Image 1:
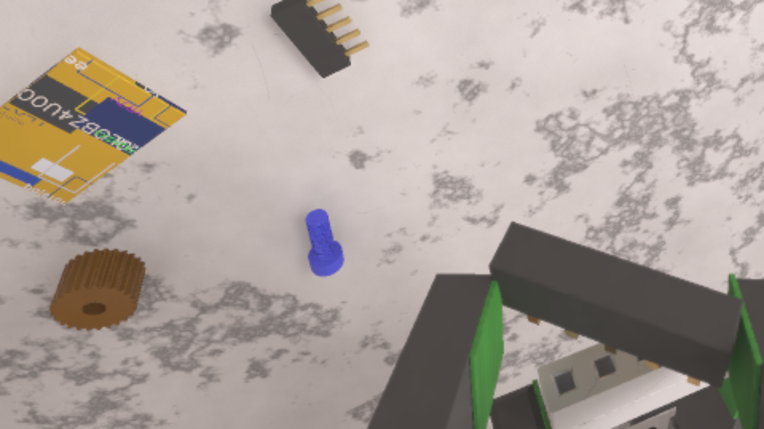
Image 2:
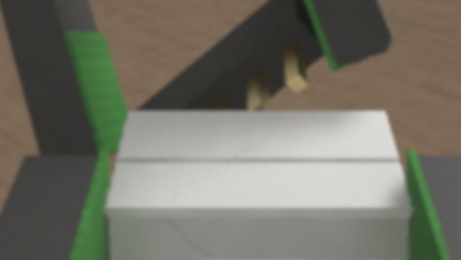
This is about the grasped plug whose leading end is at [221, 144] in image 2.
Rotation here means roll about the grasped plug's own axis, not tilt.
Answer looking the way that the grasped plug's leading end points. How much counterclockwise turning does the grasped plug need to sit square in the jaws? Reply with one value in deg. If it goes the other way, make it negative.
19

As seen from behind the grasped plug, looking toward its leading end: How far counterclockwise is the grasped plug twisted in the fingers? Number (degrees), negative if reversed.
-19

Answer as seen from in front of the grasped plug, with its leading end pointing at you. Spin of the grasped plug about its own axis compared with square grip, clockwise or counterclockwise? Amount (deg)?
19° counterclockwise
